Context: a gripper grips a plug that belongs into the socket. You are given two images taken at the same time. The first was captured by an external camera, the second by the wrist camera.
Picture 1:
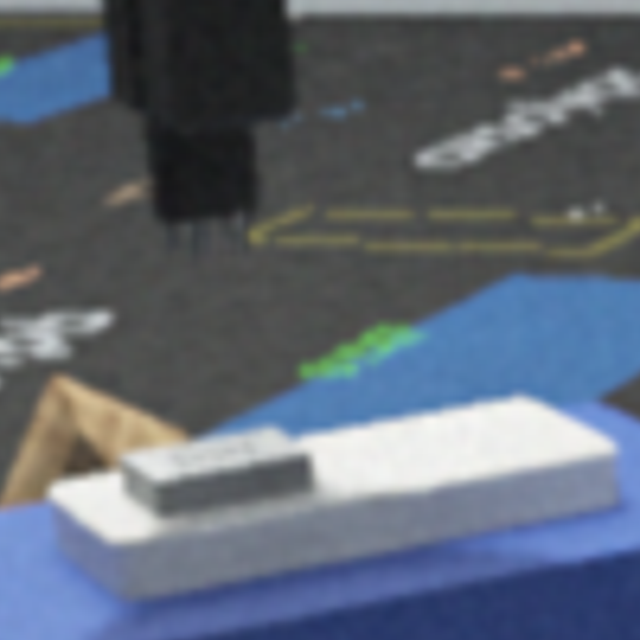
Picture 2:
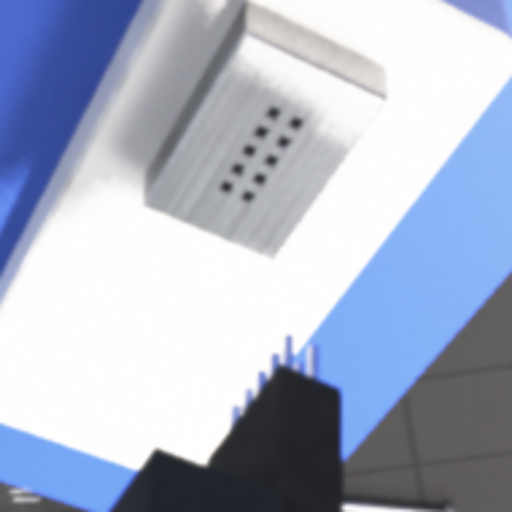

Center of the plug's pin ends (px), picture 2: (273, 377)
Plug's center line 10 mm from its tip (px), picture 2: (271, 457)
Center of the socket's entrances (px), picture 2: (260, 156)
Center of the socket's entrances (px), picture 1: (215, 453)
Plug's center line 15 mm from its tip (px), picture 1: (200, 149)
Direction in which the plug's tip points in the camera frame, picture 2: [0.05, -0.76, 0.65]
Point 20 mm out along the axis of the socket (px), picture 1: (201, 315)
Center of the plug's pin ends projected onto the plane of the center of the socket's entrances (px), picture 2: (272, 191)
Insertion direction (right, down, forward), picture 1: [0.06, 0.95, 0.30]
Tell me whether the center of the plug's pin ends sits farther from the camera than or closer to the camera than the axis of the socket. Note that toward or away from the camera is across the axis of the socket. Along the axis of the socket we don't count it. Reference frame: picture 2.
Farther
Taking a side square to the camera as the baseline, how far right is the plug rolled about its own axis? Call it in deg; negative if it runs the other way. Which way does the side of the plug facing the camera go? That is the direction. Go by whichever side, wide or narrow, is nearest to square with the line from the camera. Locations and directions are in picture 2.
28
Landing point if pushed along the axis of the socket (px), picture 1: (230, 444)
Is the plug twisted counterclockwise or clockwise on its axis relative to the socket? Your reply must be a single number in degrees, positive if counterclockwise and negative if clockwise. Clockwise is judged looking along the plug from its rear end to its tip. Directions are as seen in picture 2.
0
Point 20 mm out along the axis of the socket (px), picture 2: (260, 286)
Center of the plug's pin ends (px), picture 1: (210, 255)
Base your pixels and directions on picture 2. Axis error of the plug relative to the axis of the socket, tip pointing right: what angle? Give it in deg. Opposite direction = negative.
1
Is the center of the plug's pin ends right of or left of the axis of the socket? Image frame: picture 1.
Right
